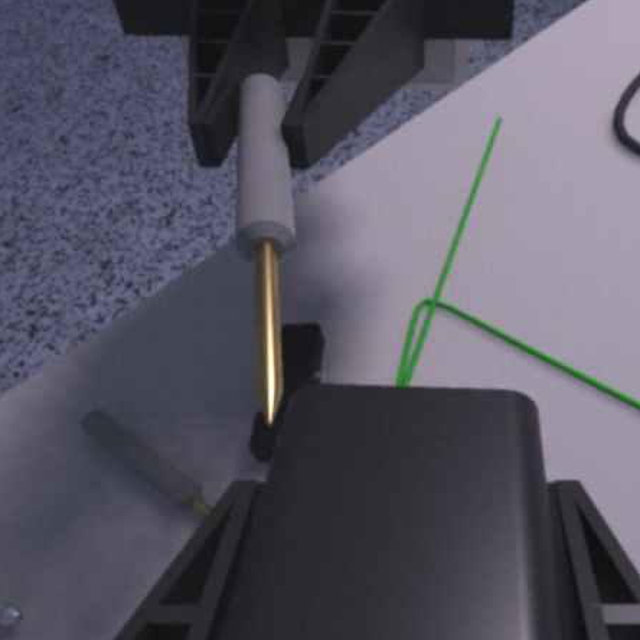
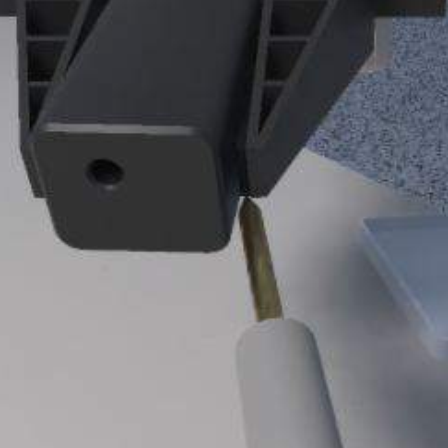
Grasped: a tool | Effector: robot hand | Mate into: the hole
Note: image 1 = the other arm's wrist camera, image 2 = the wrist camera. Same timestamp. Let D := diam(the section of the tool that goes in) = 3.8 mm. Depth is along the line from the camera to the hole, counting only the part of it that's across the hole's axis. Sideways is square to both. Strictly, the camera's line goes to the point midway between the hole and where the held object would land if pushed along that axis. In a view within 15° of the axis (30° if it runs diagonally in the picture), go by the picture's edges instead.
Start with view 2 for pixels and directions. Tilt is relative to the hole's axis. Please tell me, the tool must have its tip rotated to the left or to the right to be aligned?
To the right.

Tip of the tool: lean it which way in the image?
Right

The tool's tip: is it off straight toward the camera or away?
Away, by 12°.

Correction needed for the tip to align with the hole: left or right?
left

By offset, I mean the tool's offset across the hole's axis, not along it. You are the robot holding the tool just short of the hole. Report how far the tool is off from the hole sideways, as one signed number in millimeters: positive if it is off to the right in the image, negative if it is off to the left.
+23 mm

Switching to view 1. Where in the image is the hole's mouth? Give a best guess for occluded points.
(443, 434)

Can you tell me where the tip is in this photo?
(269, 424)

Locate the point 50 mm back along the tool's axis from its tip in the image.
(264, 210)

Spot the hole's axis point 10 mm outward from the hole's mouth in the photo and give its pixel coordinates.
(445, 380)

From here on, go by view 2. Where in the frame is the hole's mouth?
(105, 174)

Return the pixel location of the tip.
(246, 196)

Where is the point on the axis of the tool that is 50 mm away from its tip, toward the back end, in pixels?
(286, 407)

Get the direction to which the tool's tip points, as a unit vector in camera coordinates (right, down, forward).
[-0.22, -0.52, 0.83]

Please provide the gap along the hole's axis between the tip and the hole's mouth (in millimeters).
2 mm

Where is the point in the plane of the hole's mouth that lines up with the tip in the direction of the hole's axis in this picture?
(248, 187)

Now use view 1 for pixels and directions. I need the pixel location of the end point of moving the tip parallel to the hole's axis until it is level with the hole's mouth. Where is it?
(265, 438)

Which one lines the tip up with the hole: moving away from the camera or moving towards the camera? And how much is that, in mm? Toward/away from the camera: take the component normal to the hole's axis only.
towards, 6 mm

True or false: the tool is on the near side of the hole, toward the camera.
False
